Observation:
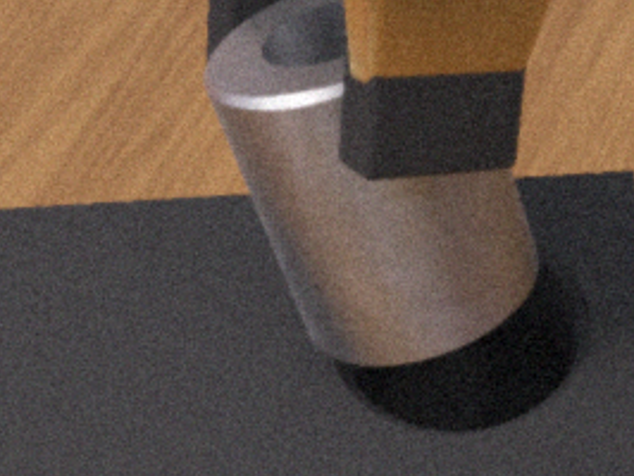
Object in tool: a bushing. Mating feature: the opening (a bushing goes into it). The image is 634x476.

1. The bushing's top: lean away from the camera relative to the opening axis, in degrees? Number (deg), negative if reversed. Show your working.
Bottom at x=422, y=288
20 mm back along its center line: x=360, y=120
If it were straight, that would be at x=406, y=154
The difference has a component of 48.5 px away from the camera
At about 7.79 px/mm, that's 48.5 / 7.79 = 6.2 mm
Its top leans asin(6.2 / 20) = 18° that way, so its bottom points towards the camera
Answer: 18
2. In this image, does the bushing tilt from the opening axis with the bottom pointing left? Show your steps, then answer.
Bottom at x=422, y=288
20 mm back along its center line: x=360, y=120
If it were straight, that would be at x=406, y=154
The difference has a component of 42.8 px left
At about 10.79 px/mm, that's 42.8 / 10.79 = 4.0 mm
Its top leans asin(4.0 / 20) = 12° that way, so its bottom points right
Answer: no
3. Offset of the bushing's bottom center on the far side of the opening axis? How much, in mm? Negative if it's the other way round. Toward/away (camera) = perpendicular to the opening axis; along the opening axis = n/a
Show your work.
Bottom at x=422, y=288, opening at x=460, y=324
Gap along the axis ≈ 4.6 mm
Pushed straight in, it lands at x=425, y=316
Its miss has a component of 12.1 px away from the camera
Scale that way ≈ 7.72 px/mm
Offset = 12.1 / 7.72 = 1.6 mm
Answer: 1.6
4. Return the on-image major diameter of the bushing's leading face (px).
241 px
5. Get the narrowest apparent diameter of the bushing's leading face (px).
128 px
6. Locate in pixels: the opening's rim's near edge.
x=472, y=423
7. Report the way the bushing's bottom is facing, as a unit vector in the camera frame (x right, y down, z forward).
[0.25, 0.80, 0.55]
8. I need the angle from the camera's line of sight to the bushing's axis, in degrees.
58 degrees
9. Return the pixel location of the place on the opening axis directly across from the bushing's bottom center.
x=457, y=296
